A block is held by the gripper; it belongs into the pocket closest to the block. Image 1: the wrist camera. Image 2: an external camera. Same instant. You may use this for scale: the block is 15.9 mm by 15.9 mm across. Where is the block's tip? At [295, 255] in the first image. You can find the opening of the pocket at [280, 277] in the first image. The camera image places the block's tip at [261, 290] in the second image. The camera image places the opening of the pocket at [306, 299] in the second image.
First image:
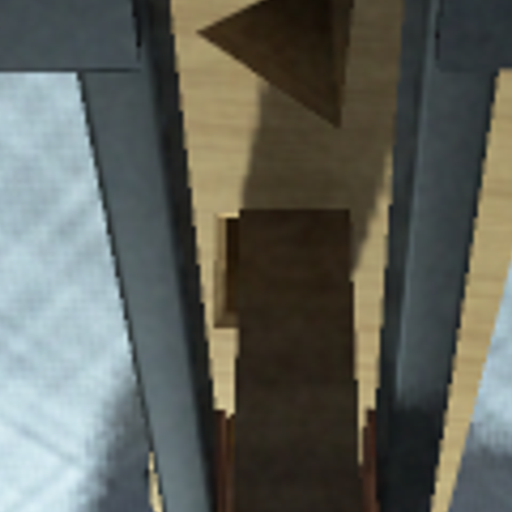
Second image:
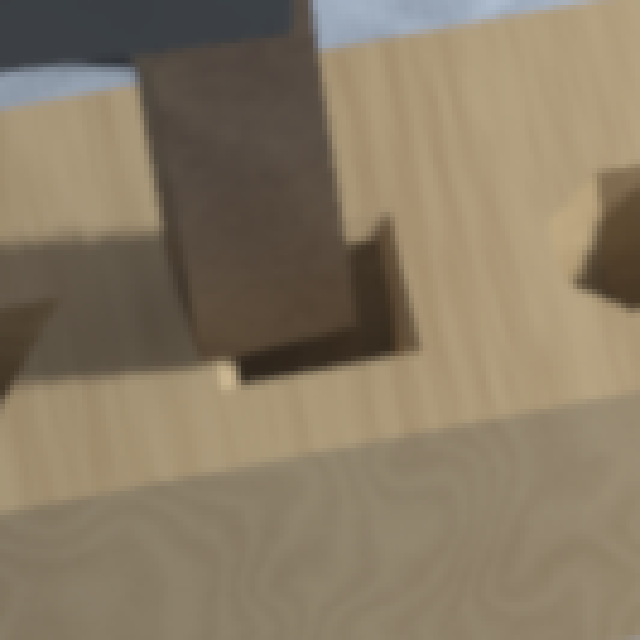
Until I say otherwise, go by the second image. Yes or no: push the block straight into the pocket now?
No. Twist the block 5° clockwise, as seen from its rear end. Shift the block 4 mm right and 2 mm to the near side. Then slide it straight in.
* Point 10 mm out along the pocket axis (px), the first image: [282, 322]
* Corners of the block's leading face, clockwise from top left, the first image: [239, 207], [349, 207], [347, 299], [245, 300]
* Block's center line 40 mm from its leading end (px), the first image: [297, 452]
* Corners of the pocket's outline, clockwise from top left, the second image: [212, 255], [375, 225], [402, 343], [236, 374]
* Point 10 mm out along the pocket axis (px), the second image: [295, 229]
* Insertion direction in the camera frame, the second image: [0.05, 0.70, 0.71]
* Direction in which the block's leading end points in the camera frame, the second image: [0.04, 0.69, 0.73]
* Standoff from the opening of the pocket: 0 mm
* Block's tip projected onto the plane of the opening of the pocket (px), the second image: [261, 293]
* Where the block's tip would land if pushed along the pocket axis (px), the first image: [295, 253]

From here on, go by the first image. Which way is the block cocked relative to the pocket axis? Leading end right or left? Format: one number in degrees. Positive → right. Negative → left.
1
